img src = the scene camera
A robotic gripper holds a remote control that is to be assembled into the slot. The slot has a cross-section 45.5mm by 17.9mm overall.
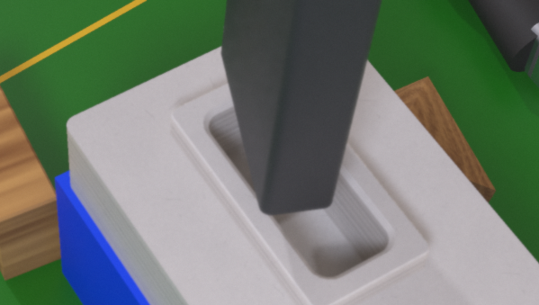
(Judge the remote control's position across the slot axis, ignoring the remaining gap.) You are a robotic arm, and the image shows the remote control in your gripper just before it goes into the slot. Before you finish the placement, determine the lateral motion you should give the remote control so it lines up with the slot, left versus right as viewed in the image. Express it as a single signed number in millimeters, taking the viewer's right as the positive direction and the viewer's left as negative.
+6.2 mm
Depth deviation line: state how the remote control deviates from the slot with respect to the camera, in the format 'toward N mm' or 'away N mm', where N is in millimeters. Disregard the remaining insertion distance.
away 4.1 mm
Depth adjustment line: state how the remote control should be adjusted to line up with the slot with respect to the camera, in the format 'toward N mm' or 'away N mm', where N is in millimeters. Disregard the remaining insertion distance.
toward 4.1 mm
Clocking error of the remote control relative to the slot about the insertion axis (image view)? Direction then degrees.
CW 21 deg
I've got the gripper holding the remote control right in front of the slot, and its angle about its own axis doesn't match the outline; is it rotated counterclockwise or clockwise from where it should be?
It's rotated 21° clockwise from where it should be.
